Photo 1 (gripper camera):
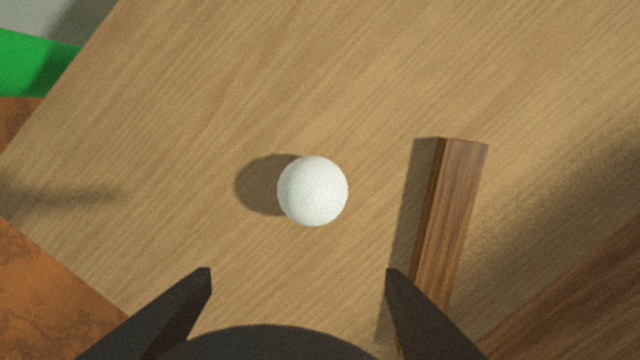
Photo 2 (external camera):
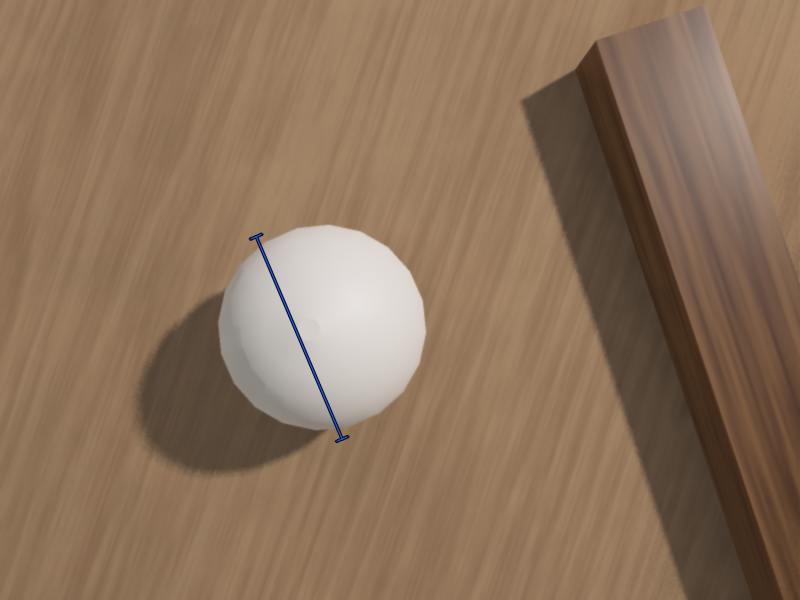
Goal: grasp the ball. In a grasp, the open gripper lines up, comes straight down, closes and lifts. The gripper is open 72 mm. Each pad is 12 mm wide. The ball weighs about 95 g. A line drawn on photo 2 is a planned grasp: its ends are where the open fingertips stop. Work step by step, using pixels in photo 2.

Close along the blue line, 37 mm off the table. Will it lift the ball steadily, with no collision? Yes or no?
Open fingertips: (256, 236) and (342, 439)
Way in: clear.
The fingers overlap it by 30 mm from their tips.
Width at the pads: 65 mm
Once gripped, the pads press on it about 10° from head-on.
Weight: about 95 g
Center of mass: (324, 326), 9 mm horizontally from the middle of where it's gripped
The pads can hold that.
Answer: Yes
